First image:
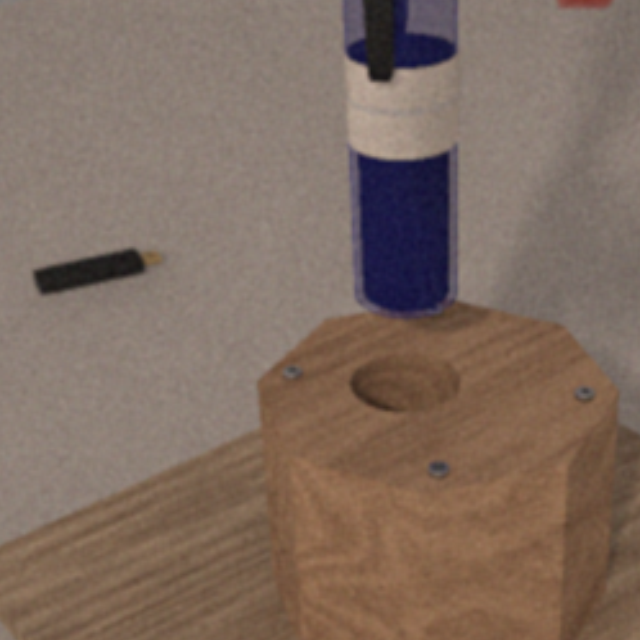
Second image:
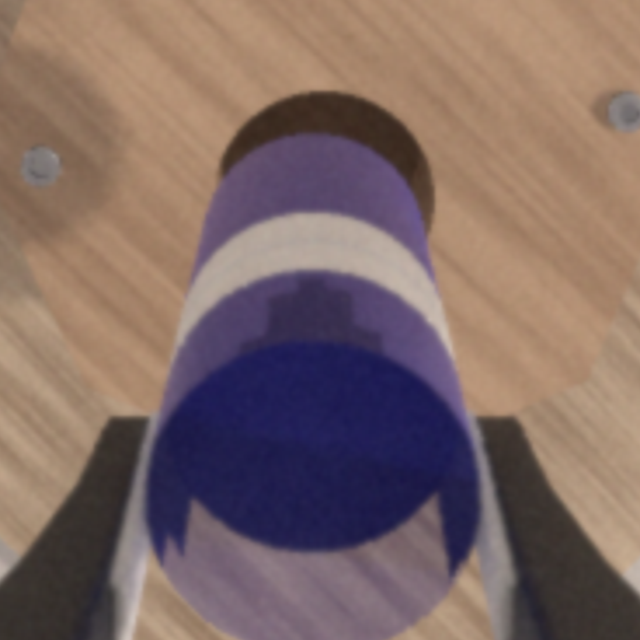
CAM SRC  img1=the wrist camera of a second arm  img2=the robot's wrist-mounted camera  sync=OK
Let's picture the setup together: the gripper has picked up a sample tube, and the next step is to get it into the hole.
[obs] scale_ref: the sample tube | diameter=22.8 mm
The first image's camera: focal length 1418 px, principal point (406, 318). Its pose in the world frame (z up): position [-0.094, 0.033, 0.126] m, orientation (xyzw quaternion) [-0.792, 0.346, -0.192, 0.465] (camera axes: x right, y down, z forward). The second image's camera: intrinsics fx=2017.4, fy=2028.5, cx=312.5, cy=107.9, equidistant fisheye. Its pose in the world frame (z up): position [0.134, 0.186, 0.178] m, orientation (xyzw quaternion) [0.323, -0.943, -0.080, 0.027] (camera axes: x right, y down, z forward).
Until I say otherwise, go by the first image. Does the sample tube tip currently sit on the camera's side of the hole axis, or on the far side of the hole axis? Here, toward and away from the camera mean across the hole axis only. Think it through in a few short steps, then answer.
The first image: tip at (406, 296), hole at (405, 382)
The second image: tip at (312, 241), hole at (323, 201)
Let g be the gap along the axis, d the offset away from the first image's camera, and s the offset to the right in the first image
s ≈ 0.6 mm
In the first image it looks 18.9 mm out along the axis: 0.85 g + 0.53 d = 18.9
In the second image it looks -1.2 mm across the axis (right is positive): -1.0 d - 0.08 s = -1.2
Solving: g = 21.5 mm, d = 1.2 mm
Answer: far side
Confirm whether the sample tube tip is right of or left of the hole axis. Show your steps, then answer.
Tip at (406, 296), hole at (405, 382)
Gap along the axis ≈ 21.6 mm
Pushed straight in, it lands at (408, 379)
Its miss has a component of 2.7 px right
Scale that way ≈ 4.37 px/mm
Offset = 2.7 / 4.37 = 0.6 mm
Answer: right
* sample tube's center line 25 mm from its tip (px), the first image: (404, 193)
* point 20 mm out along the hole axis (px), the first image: (403, 305)
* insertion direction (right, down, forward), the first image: [0.02, 0.87, 0.49]
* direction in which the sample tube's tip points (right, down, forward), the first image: [0.02, 0.87, 0.49]
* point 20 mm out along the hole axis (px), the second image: (324, 242)
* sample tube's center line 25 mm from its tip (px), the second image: (312, 305)
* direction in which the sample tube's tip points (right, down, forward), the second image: [0.00, -0.17, 0.99]
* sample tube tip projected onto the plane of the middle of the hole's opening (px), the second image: (313, 196)
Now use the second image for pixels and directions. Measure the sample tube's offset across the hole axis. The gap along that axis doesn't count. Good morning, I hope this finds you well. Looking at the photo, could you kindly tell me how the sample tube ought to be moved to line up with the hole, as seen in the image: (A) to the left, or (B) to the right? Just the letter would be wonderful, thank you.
B
